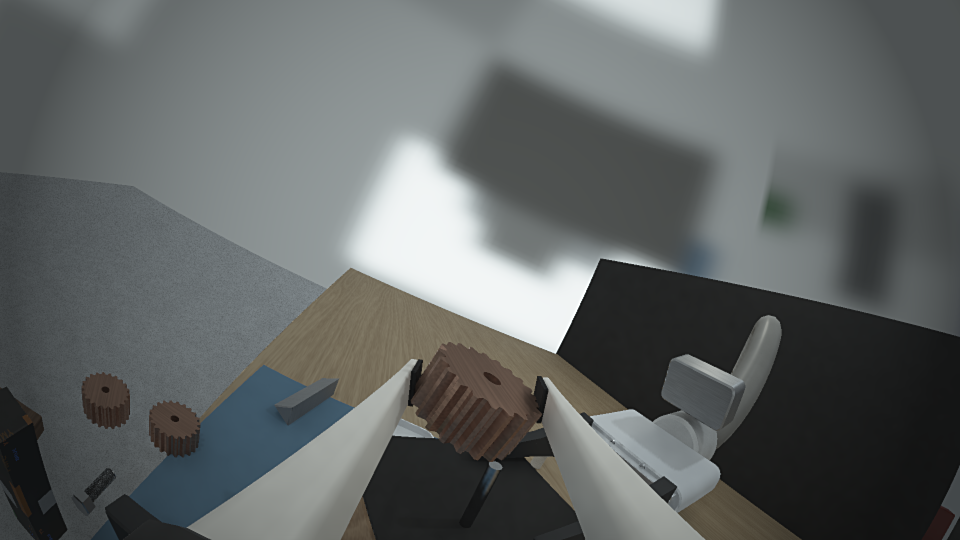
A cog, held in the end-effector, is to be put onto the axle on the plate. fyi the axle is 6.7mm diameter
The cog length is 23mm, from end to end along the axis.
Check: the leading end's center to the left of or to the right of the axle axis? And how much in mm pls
21.7 mm left
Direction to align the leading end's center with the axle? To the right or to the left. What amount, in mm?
21.7 mm right
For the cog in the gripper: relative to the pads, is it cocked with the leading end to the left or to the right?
left
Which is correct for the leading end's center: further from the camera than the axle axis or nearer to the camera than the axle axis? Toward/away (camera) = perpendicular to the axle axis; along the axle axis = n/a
nearer
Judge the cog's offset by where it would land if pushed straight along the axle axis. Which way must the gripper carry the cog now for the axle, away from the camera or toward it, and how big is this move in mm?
Away from the camera, 10.4 mm.
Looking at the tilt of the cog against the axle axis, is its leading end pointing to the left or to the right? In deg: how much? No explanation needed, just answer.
12.7 degrees left
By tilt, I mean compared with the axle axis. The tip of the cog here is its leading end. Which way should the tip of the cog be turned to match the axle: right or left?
Right
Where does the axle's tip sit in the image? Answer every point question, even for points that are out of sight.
[495, 465]
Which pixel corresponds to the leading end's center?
[462, 418]
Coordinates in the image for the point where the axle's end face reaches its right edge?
[502, 468]
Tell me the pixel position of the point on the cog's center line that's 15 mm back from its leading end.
[482, 392]
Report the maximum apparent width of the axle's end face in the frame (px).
14
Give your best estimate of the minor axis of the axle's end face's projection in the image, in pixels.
8
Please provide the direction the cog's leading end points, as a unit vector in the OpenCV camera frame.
[-0.54, 0.84, 0.10]
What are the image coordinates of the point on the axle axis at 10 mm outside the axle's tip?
[503, 449]
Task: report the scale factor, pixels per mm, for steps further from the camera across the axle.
1.1
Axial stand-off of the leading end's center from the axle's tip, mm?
22.3 mm
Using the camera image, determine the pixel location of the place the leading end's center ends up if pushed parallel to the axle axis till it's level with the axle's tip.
[446, 458]
